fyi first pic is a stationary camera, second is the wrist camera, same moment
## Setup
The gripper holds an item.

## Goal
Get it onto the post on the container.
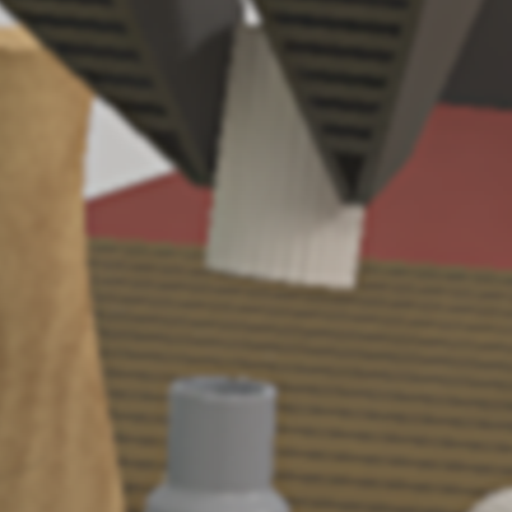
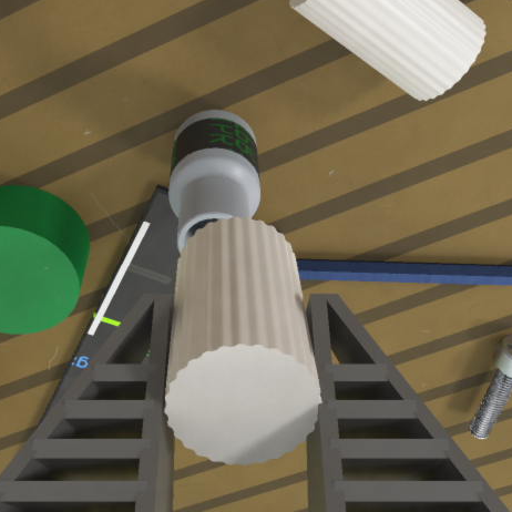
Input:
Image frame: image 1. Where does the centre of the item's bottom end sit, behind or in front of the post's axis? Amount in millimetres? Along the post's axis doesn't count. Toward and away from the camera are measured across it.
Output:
2.8 mm behind

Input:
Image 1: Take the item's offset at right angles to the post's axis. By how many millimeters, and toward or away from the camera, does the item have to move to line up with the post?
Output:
2.8 mm toward the camera.

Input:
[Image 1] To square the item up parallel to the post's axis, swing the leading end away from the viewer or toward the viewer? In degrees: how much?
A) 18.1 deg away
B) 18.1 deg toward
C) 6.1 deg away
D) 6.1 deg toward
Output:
C

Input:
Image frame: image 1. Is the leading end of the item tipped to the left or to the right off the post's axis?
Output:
Left

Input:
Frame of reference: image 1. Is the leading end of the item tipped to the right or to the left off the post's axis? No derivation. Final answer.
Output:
Left
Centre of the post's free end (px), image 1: (223, 386)
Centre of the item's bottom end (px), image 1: (279, 275)
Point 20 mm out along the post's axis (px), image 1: (231, 233)
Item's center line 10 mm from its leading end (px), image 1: (289, 198)
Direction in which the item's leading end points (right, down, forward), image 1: [-0.13, 0.98, 0.13]
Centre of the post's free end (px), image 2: (214, 243)
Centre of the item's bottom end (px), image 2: (237, 269)
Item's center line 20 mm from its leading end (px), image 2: (240, 347)
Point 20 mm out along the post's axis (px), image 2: (213, 319)
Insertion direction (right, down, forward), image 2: [-0.02, -0.55, 0.83]
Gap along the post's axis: 14.5 mm
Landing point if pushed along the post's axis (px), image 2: (235, 217)
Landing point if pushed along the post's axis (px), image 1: (273, 385)
